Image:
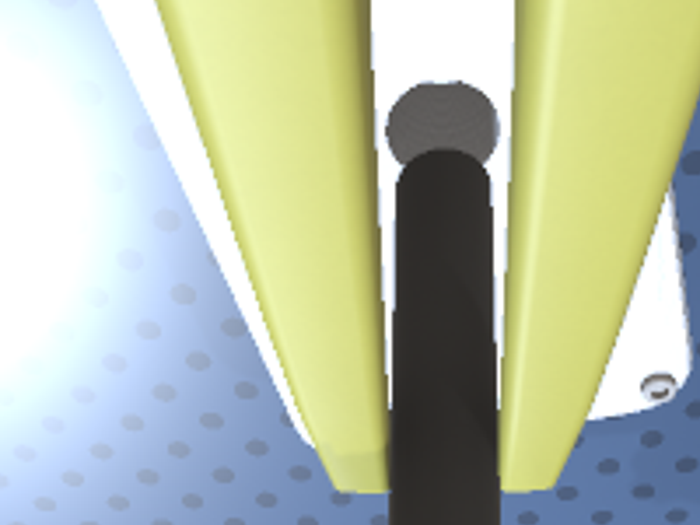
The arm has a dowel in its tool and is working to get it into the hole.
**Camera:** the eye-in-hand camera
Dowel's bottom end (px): (443, 190)
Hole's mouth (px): (442, 131)
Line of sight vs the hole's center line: 37°

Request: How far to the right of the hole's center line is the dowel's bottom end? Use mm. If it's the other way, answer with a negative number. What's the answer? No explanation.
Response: +0.1
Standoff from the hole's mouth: 9.0 mm

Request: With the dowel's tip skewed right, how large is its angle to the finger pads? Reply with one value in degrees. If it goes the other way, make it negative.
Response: 0
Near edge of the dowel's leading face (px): (443, 148)

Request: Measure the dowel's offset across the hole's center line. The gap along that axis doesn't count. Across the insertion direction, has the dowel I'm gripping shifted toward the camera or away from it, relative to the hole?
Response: It has shifted away from the camera.

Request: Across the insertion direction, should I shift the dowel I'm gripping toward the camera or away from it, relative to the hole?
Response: I should shift it toward the camera.
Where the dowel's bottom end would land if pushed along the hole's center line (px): (443, 142)
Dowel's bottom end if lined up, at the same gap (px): (443, 180)

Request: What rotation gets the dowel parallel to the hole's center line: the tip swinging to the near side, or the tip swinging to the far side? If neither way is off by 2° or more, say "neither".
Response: neither
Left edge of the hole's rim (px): (385, 132)
